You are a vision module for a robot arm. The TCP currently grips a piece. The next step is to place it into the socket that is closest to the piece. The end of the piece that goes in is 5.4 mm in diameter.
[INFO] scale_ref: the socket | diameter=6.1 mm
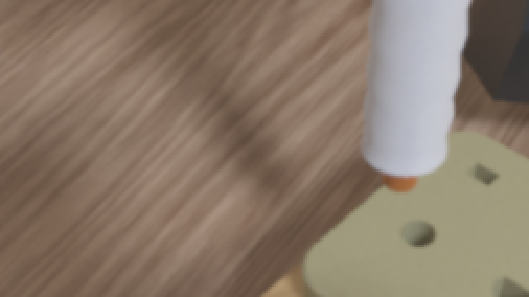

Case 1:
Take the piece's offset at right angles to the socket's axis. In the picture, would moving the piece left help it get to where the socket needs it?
No

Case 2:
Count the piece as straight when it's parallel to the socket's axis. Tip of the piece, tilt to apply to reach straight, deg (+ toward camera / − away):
-2°

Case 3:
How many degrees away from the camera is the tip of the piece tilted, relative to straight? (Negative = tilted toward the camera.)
-2°

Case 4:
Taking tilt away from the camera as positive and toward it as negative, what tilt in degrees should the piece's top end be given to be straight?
-2°

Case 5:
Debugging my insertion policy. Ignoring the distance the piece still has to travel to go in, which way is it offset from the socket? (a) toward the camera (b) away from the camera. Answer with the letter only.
a

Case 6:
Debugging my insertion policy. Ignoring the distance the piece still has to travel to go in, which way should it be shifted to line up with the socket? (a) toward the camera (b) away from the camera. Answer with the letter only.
b

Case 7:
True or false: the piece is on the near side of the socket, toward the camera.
True
